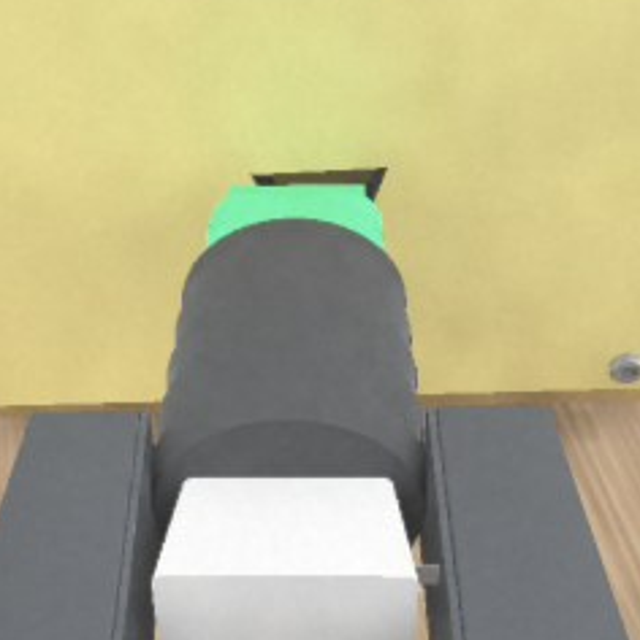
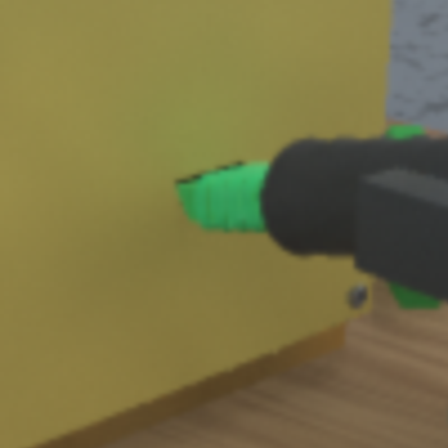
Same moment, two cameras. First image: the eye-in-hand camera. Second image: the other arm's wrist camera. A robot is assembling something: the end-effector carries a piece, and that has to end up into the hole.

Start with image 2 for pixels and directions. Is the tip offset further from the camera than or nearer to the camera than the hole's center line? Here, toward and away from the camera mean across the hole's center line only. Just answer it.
Nearer
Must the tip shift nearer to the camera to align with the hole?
No
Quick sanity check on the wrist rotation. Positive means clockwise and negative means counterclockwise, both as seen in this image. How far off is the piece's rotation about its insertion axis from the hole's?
3.9°
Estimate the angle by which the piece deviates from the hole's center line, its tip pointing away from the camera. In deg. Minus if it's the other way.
6.3
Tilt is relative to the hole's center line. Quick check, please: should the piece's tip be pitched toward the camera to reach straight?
Yes
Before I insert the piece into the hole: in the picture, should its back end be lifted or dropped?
Dropped
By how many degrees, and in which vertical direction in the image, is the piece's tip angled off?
16.0° down
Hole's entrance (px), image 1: (320, 193)
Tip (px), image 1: (296, 209)
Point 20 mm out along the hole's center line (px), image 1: (315, 311)
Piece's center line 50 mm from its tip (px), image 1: (289, 449)
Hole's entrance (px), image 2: (210, 188)
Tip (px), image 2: (209, 196)
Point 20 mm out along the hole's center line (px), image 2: (289, 223)
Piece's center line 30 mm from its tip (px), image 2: (336, 197)
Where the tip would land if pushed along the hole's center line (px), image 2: (198, 191)
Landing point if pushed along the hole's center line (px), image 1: (296, 193)
